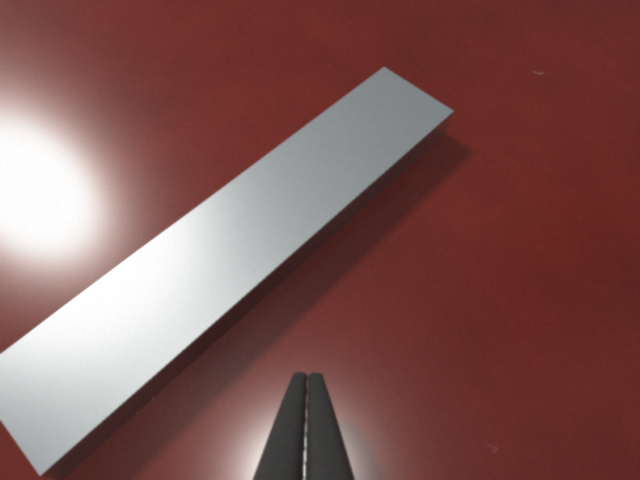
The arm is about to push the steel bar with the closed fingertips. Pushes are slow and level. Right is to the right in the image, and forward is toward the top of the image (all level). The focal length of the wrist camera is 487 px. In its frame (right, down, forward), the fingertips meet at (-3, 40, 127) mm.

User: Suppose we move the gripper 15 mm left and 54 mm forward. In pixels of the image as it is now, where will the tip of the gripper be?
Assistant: (262, 220)

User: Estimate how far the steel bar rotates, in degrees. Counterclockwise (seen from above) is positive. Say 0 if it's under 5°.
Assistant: 0
